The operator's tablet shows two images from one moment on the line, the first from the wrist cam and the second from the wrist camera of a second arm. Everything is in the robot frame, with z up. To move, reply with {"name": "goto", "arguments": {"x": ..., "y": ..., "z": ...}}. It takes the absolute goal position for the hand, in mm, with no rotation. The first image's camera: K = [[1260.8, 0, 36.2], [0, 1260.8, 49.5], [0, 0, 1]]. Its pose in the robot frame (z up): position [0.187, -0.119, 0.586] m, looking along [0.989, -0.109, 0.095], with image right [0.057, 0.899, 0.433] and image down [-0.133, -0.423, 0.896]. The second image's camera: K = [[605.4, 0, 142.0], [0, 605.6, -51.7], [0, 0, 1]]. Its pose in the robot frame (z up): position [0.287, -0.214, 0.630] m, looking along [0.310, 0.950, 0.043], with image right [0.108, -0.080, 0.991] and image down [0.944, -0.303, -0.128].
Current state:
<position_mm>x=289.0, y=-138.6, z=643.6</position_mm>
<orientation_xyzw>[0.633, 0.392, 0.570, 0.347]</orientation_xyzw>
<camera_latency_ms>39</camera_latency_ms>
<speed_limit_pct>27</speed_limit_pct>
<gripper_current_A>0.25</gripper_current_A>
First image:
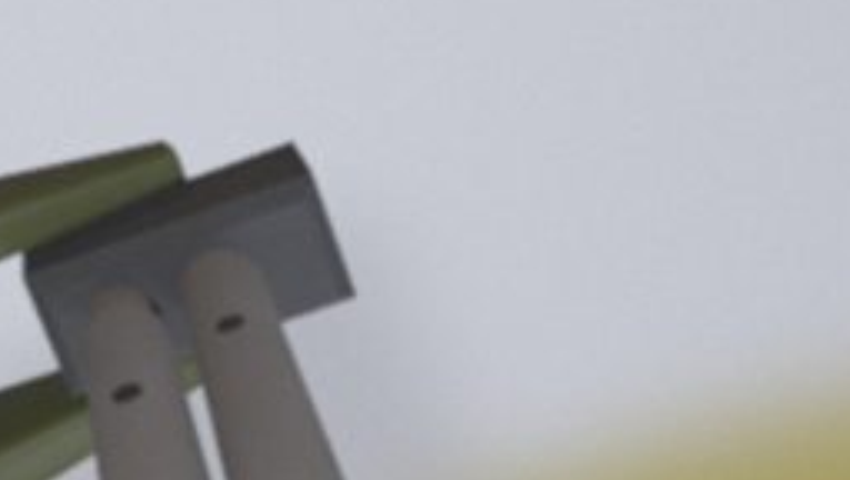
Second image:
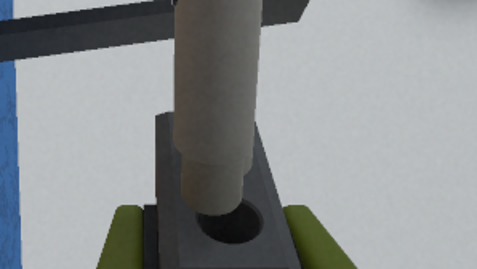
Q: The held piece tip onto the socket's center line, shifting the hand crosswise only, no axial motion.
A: {"name": "goto", "arguments": {"x": 289.3, "y": -138.8, "z": 646.4}}

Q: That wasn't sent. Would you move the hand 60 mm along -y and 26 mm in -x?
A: {"name": "goto", "arguments": {"x": 263.0, "y": -198.6, "z": 643.6}}

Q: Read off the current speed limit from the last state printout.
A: 27%
